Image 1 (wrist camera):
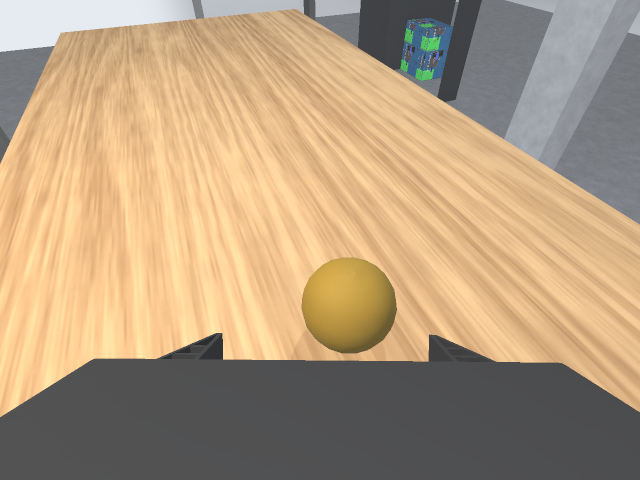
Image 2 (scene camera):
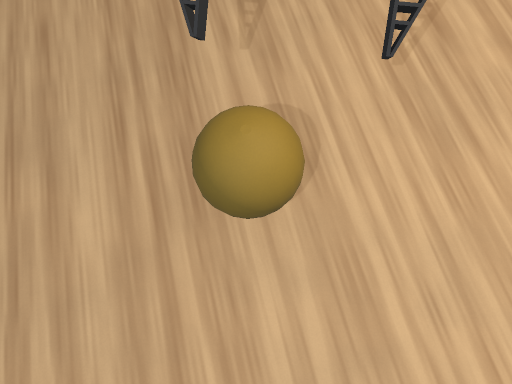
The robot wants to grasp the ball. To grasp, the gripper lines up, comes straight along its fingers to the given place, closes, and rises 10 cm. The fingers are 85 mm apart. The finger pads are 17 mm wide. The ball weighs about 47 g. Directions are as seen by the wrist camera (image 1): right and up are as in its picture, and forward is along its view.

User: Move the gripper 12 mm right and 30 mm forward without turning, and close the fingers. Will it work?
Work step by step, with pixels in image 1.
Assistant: Open fingertips: [264, 333] and [434, 334]
Their height above the table: 36 mm
Way in: clear.
The fingers overlap it by 2 mm from their tips.
They meet a corner or a slope.
That's too steep for friction to hold.
Answer: No

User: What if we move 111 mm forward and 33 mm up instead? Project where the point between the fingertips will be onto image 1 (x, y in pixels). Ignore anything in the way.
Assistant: [323, 258]
